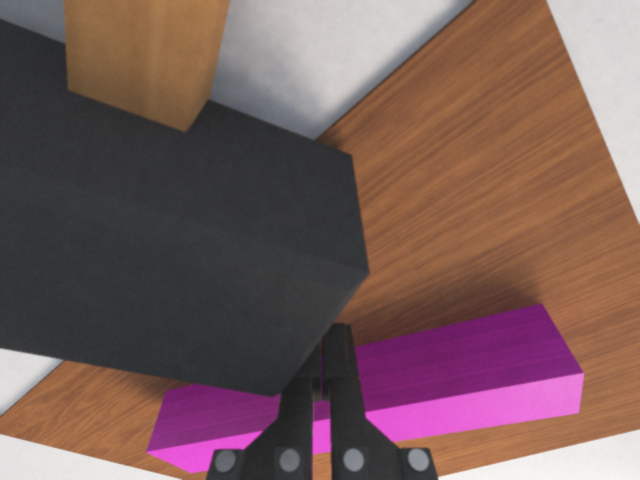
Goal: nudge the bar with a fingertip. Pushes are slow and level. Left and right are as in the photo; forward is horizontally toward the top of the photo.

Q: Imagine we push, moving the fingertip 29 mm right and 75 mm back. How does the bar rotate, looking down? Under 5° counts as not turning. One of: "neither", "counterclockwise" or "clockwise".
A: clockwise
